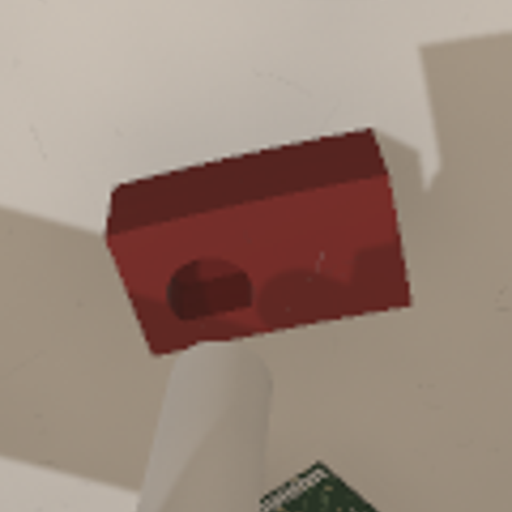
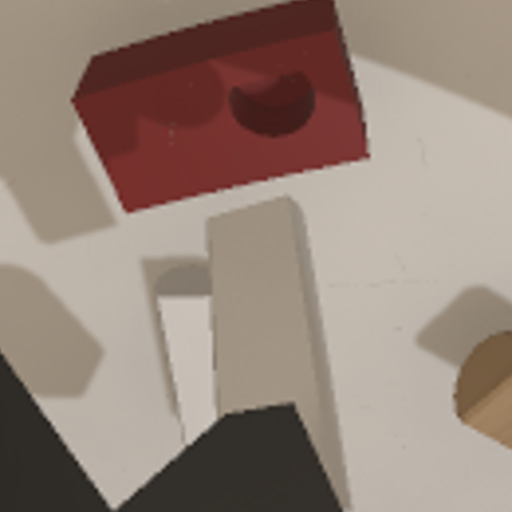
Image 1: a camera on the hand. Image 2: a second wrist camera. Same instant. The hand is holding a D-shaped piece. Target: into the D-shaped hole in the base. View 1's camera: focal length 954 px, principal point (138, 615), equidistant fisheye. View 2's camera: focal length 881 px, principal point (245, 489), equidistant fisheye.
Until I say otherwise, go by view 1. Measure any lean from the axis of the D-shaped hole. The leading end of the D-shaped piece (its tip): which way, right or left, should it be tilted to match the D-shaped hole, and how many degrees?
Left, 6°
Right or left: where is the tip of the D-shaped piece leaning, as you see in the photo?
right
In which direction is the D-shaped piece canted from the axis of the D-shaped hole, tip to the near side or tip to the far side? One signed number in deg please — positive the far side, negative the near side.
4
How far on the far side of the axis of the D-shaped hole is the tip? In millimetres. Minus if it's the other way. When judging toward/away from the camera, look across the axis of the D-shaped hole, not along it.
-5.5
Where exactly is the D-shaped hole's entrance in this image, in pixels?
(210, 294)
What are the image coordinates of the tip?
(221, 383)
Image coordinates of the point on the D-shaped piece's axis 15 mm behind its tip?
(210, 444)
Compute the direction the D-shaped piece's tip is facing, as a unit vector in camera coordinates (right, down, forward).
[0.17, -0.74, 0.65]
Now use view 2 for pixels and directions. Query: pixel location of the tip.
(256, 226)
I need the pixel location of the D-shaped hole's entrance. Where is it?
(272, 100)
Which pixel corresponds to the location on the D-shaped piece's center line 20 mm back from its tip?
(265, 315)
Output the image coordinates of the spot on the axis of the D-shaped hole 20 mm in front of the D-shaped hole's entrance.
(268, 154)
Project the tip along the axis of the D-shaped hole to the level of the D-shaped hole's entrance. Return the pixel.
(263, 126)
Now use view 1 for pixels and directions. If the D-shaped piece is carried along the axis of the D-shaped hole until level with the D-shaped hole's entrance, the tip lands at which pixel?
(219, 269)
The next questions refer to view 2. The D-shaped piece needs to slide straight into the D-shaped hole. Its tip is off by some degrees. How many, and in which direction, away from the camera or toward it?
3 degrees, toward the camera.
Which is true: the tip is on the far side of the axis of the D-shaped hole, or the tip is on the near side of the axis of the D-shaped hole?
Far side
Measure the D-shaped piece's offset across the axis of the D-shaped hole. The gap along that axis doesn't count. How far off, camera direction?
5.6 mm too far from the camera.
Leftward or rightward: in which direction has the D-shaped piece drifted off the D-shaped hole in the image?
Leftward
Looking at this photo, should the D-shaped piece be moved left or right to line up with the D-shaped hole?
It should be moved right.
